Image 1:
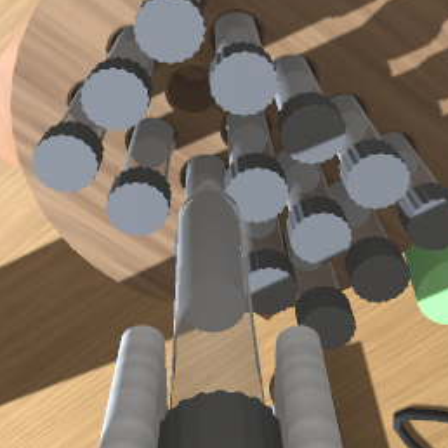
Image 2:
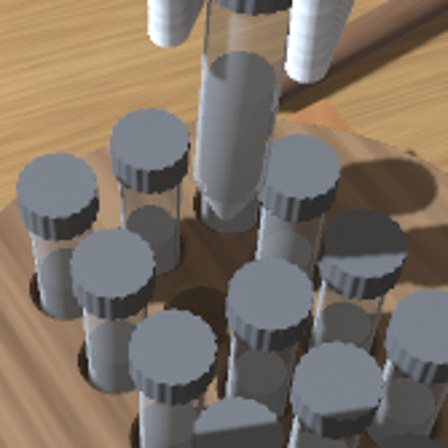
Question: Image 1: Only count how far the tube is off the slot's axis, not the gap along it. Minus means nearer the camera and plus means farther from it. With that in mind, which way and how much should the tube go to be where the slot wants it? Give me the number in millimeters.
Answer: -4.1 mm
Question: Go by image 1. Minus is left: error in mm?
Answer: 4.4 mm
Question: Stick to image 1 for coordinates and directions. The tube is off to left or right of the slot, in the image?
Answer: Right
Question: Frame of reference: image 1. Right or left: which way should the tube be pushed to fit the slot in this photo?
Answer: It should be pushed to the left.
